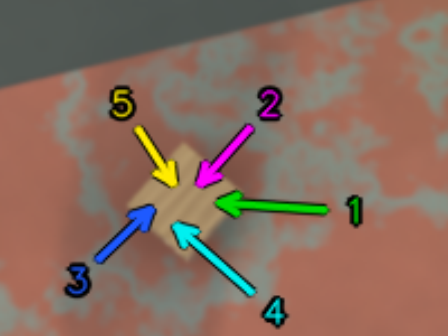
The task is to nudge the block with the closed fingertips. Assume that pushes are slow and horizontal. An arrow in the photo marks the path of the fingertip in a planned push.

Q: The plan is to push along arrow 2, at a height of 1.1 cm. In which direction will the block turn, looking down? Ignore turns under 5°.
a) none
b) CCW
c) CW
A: a
